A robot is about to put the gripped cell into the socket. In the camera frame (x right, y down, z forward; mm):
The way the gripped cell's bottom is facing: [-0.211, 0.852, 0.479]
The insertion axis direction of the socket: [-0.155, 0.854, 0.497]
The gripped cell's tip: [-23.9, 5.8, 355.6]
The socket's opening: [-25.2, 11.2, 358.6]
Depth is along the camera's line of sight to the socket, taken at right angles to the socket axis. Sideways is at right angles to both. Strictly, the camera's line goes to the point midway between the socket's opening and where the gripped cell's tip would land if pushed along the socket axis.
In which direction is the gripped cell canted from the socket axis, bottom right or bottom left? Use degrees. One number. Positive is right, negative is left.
-3

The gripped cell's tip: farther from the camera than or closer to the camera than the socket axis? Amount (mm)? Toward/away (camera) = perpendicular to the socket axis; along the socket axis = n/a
0 mm

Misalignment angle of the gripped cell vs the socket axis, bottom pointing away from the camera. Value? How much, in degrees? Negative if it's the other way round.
-1

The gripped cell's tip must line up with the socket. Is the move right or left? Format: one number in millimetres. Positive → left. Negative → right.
0
